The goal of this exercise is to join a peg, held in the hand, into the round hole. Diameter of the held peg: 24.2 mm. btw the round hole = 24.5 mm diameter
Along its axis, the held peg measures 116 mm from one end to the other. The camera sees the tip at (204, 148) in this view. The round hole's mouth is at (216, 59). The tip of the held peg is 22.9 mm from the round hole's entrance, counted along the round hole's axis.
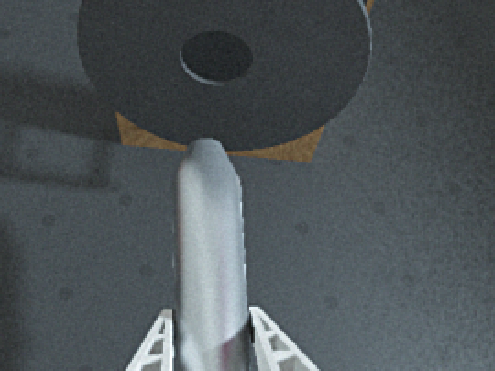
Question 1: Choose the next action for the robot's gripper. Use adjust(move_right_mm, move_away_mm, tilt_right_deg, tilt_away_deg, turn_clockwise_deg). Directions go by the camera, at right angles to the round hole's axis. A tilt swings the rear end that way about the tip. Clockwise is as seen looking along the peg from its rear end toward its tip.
adjust(0.6, -17.2, -8, -3, 0)
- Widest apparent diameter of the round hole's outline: 72 px
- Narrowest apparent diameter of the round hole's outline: 54 px
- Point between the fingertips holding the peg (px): (210, 314)
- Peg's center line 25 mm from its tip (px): (207, 213)
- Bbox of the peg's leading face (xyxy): [187, 138, 221, 157]
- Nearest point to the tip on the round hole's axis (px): (209, 117)
